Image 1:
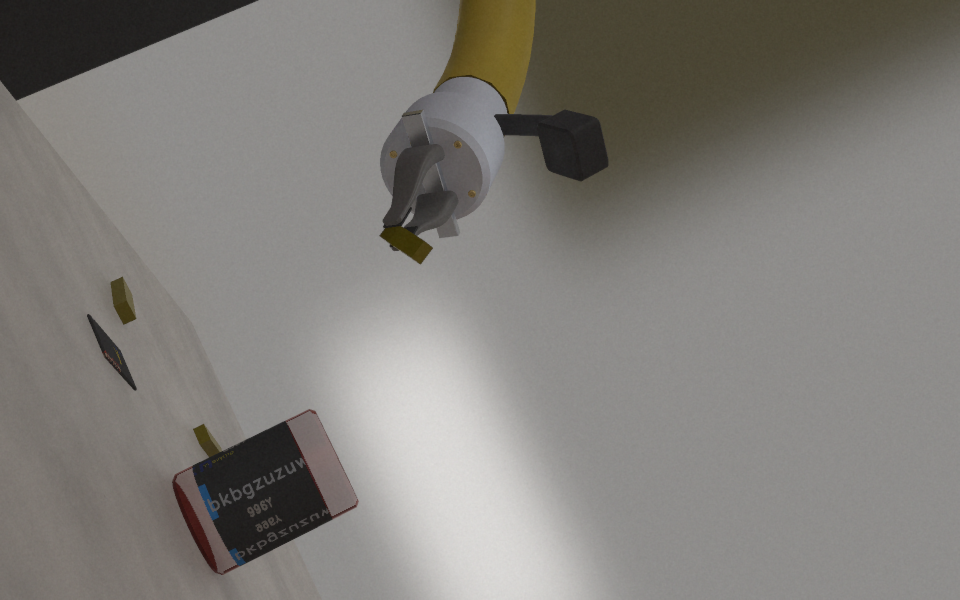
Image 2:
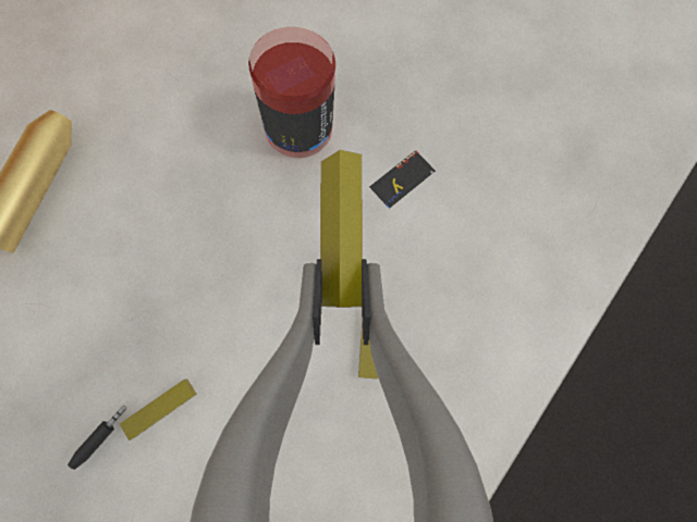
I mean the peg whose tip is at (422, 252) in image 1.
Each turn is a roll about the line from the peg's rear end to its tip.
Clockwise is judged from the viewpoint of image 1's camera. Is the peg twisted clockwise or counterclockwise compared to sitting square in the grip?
Counterclockwise

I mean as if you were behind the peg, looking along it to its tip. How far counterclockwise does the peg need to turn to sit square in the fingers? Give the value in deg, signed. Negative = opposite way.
30

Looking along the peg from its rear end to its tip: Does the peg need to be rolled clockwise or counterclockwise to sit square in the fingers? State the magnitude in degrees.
Counterclockwise, 30 degrees

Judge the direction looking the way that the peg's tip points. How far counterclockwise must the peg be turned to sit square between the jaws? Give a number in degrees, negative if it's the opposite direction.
30
